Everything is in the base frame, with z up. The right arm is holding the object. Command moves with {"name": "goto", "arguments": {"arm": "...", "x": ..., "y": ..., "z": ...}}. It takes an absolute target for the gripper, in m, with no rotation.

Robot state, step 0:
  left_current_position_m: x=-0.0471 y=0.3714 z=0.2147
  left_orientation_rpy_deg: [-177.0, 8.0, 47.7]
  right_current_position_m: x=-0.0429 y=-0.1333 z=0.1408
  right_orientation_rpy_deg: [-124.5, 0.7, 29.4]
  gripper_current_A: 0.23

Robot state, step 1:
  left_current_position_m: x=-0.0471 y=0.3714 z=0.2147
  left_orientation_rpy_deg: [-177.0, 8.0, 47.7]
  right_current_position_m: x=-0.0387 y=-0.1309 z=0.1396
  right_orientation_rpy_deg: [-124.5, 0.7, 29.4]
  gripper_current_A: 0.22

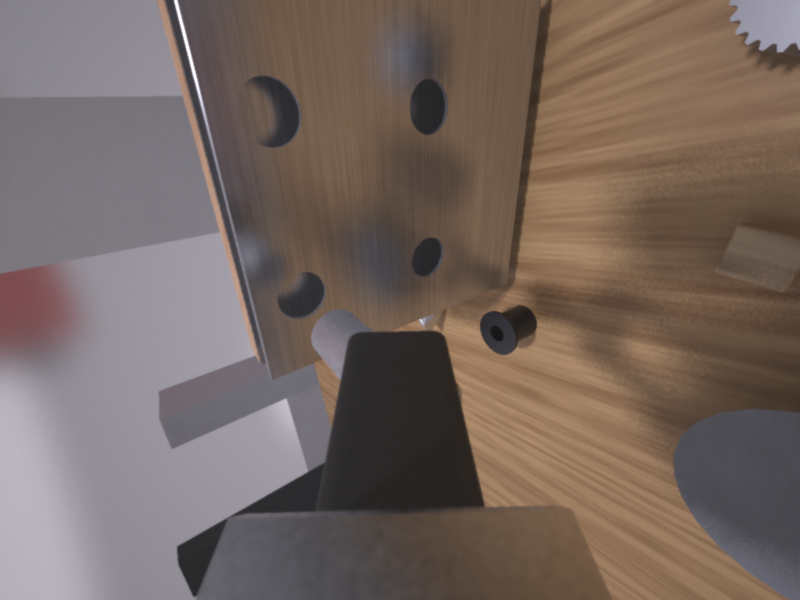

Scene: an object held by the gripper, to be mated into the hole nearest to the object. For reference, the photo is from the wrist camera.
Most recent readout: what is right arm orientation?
[-124.5, 0.7, 29.4]
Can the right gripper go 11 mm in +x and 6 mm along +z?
{"name": "goto", "arguments": {"arm": "right", "x": -0.0277, "y": -0.1309, "z": 0.1456}}
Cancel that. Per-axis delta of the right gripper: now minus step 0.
x=0.0042 y=0.0024 z=-0.0012
